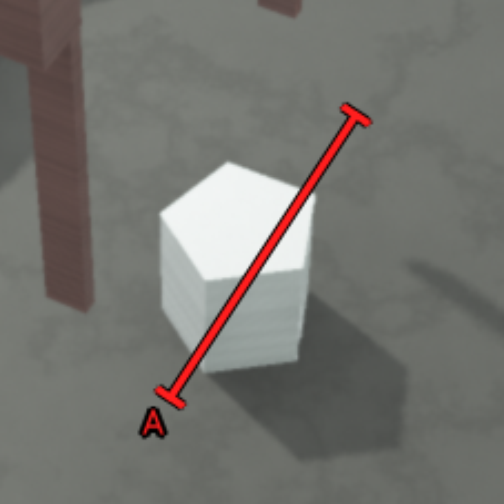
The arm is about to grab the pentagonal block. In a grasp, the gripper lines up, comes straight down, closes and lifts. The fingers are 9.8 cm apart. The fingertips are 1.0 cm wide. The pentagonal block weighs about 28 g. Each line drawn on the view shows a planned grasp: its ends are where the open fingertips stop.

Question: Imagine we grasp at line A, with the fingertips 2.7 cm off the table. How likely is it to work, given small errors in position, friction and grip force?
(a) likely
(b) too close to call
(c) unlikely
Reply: a
